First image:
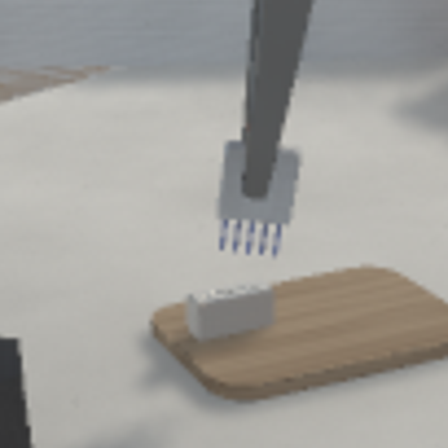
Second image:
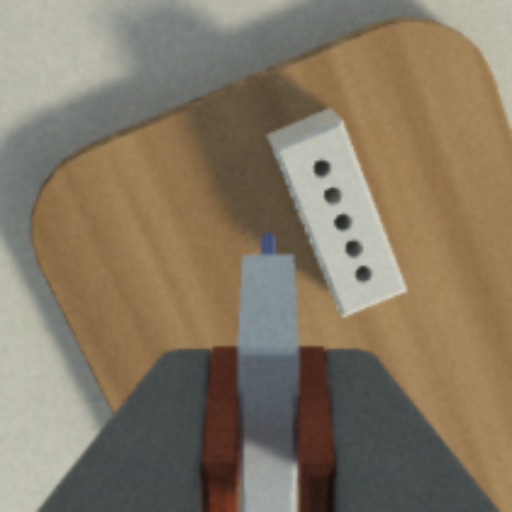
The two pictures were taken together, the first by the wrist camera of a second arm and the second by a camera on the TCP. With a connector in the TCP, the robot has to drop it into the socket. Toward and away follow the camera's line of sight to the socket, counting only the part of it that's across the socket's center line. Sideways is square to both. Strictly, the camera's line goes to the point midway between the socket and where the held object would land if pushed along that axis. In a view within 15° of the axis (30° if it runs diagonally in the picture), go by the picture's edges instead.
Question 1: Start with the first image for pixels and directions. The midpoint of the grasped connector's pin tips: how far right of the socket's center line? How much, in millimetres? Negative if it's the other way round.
4
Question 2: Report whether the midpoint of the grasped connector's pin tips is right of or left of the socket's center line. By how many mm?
Right, 4 mm
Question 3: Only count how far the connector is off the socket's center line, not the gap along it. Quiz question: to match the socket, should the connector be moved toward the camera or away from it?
Away from it
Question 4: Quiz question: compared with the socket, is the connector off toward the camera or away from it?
Toward it
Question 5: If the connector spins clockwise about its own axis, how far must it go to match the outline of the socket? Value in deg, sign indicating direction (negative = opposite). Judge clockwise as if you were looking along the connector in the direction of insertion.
-22
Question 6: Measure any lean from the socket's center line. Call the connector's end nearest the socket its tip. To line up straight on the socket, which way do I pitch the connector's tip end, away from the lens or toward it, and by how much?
Toward the lens, 4°
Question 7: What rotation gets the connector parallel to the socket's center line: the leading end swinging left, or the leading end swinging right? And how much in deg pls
Right, 9°
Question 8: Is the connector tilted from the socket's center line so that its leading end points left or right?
Left
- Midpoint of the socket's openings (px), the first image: (230, 290)
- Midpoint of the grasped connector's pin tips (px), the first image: (248, 252)
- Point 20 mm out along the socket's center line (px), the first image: (227, 191)
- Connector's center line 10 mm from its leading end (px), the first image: (255, 202)
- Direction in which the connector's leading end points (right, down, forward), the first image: [-0.10, 0.79, 0.61]
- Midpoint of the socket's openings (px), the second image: (342, 222)
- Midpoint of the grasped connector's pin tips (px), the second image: (268, 298)
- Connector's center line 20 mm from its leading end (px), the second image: (268, 443)
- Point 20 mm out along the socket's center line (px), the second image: (384, 289)
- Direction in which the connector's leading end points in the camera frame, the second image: [0.00, -0.46, 0.89]
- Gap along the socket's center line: 10 mm
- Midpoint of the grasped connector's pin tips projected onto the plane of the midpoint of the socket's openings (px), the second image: (259, 263)
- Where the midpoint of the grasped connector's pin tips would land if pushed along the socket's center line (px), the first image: (249, 303)
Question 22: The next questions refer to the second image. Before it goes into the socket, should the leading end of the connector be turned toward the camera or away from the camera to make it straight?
away
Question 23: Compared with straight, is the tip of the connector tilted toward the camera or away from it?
The tip is tilted 7° toward the camera.
